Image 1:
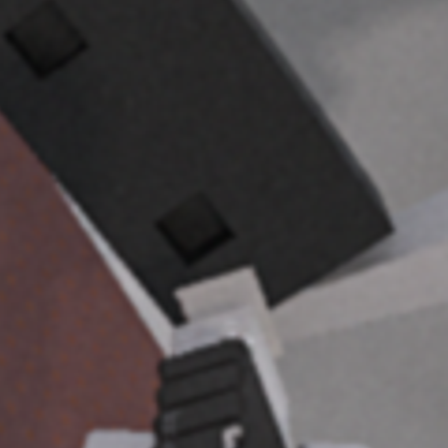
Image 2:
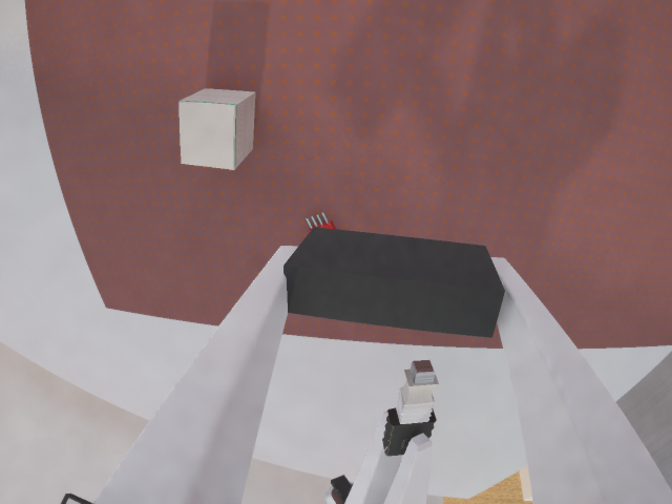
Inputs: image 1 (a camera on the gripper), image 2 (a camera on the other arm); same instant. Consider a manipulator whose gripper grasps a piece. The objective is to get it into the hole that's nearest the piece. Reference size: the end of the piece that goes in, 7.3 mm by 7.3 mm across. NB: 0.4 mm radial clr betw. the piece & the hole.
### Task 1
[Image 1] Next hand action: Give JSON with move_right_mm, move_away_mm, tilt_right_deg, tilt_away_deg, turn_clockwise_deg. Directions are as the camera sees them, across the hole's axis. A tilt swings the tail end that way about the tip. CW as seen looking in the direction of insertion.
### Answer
{"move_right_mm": -3.8, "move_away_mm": 1.9, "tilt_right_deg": 2, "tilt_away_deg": -1, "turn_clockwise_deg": -15}
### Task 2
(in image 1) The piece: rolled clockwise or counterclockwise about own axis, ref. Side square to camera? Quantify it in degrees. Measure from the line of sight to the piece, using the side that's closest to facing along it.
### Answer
19° counterclockwise
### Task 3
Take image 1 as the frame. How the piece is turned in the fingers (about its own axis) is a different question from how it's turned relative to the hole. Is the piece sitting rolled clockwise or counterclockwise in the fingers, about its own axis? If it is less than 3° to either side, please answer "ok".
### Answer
Counterclockwise
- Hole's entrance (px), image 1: (194, 230)
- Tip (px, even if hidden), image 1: (229, 300)
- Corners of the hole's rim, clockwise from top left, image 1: (153, 224), (201, 191), (235, 236), (187, 268)
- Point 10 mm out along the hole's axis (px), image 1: (196, 259)
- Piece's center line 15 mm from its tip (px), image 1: (230, 363)
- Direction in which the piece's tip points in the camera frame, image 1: [0.14, -0.52, 0.84]
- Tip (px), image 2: (423, 366)
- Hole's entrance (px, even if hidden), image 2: (435, 296)
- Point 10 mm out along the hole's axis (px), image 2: (430, 320)
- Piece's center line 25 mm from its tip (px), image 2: (413, 410)
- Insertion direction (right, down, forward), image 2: [0.04, -0.92, -0.39]
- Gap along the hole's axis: 27.2 mm
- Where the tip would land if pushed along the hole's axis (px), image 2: (436, 302)
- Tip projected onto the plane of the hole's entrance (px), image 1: (220, 215)
